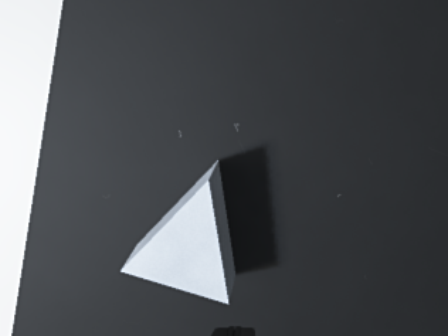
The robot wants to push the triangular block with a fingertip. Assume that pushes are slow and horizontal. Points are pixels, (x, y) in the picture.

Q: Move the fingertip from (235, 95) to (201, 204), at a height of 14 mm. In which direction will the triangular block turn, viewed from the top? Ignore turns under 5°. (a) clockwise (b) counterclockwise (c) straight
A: c
